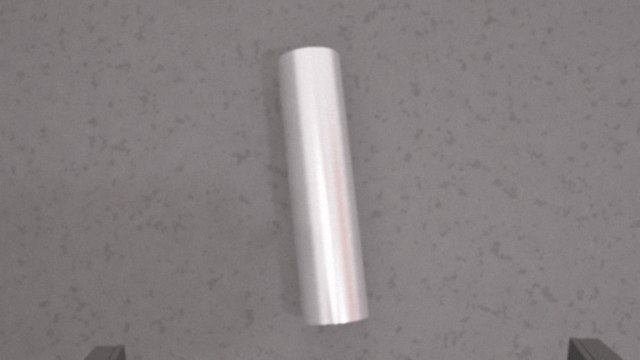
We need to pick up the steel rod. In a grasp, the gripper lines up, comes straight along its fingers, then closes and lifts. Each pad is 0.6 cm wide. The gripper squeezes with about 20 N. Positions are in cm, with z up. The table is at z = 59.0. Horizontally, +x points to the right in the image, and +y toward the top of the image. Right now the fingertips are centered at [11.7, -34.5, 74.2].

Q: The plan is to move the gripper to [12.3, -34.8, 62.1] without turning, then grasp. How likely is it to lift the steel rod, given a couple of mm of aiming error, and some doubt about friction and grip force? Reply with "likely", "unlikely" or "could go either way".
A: unlikely
